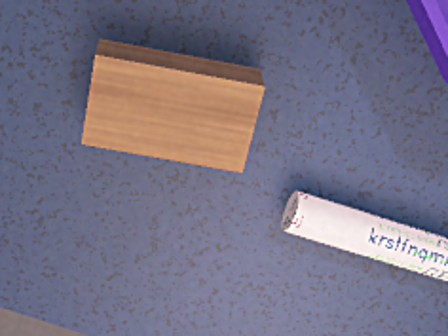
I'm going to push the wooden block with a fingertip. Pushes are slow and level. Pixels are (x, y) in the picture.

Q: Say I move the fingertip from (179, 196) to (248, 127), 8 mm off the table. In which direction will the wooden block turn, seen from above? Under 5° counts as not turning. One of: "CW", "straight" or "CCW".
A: CCW
